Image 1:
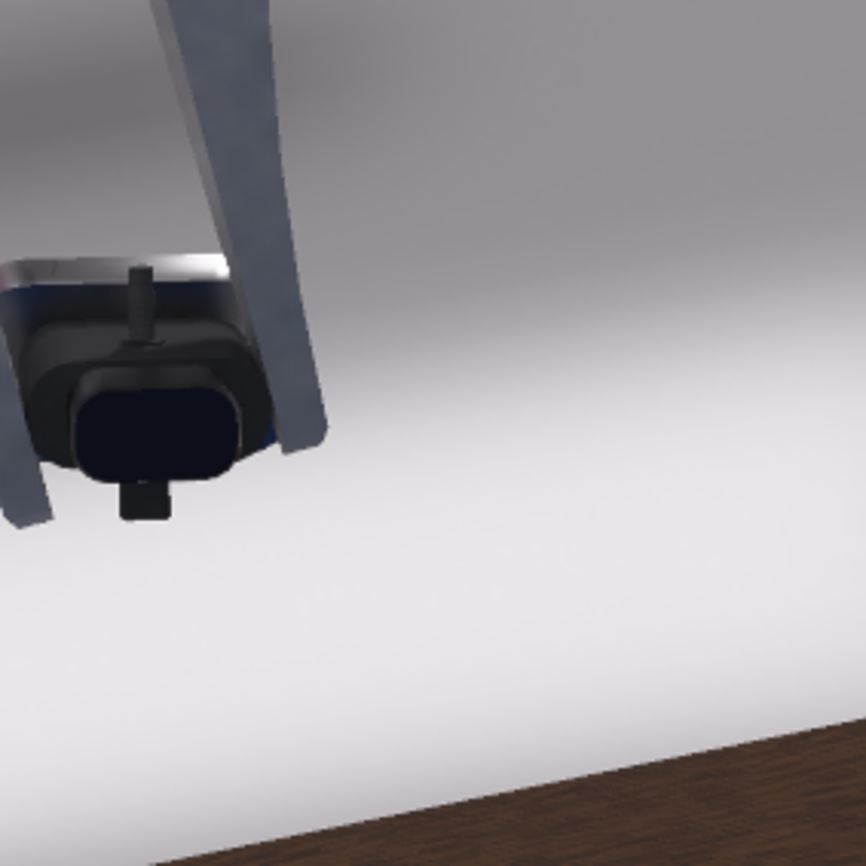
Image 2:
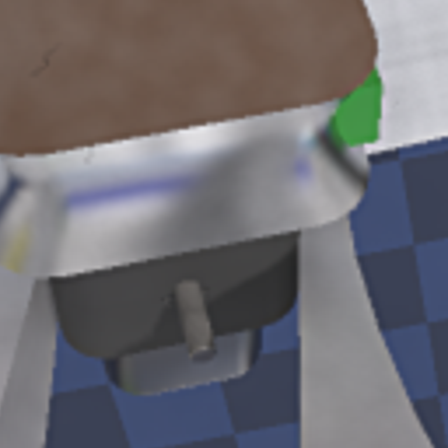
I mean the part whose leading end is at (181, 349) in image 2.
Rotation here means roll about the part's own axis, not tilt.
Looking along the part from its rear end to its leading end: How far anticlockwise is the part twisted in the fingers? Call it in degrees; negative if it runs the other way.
14

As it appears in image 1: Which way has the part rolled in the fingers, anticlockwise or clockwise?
clockwise

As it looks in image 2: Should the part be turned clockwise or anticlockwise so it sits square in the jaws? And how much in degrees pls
14° clockwise
